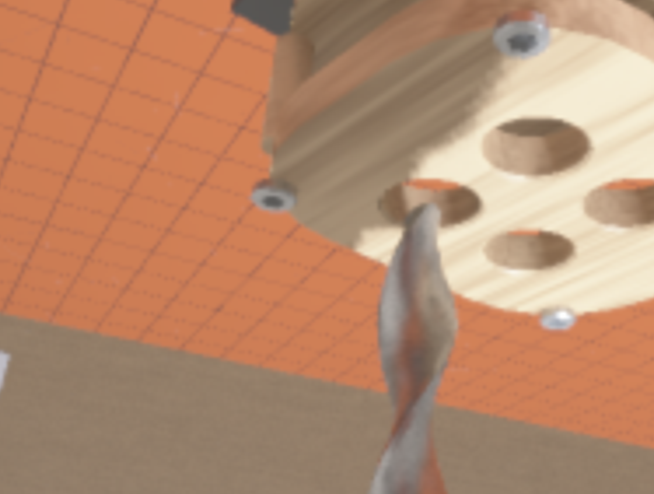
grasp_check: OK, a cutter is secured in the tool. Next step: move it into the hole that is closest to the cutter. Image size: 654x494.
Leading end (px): (421, 221)
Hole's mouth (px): (431, 207)
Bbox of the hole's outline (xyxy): [381, 181, 480, 230]
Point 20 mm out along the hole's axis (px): (425, 365)
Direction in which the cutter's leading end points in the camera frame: [0.00, -0.85, 0.53]
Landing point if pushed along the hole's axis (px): (422, 205)
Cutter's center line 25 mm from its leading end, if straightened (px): (412, 429)

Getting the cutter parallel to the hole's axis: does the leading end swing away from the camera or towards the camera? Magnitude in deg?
0°
